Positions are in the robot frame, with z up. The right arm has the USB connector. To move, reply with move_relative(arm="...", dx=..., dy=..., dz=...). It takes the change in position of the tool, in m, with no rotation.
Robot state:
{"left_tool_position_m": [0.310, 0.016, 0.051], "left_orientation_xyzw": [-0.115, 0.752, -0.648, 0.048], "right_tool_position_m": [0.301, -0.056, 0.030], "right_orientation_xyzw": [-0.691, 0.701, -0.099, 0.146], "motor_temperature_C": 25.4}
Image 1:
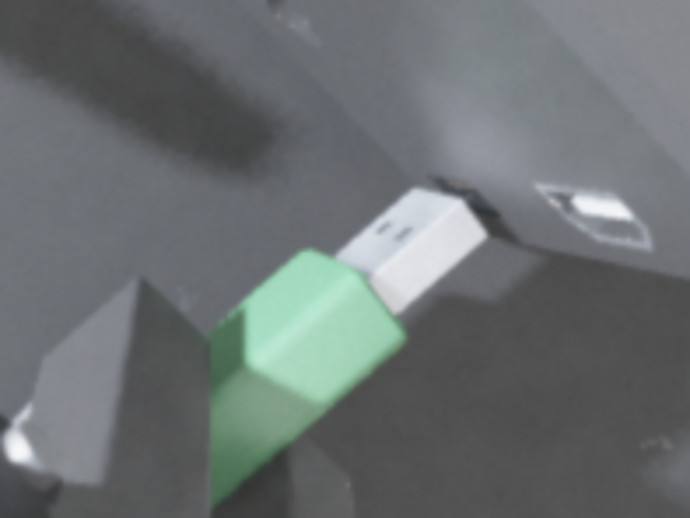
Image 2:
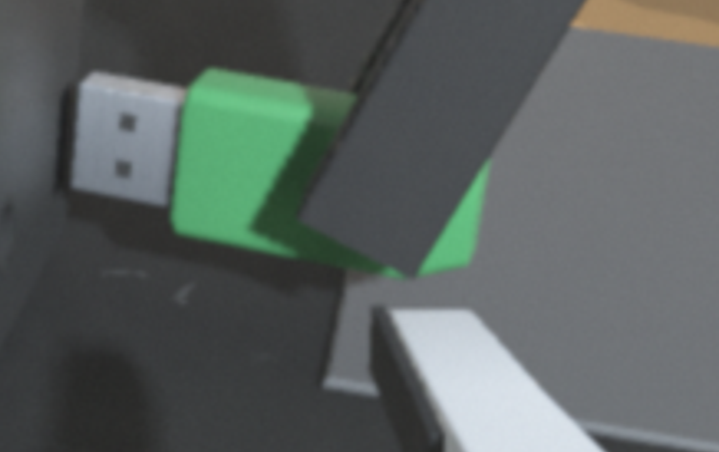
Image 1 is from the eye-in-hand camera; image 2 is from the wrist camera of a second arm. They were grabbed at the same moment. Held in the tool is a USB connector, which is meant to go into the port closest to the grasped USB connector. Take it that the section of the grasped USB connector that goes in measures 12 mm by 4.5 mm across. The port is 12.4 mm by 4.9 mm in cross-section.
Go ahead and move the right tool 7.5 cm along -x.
move_relative(arm="right", dx=-0.075, dy=0.000, dz=0.000)
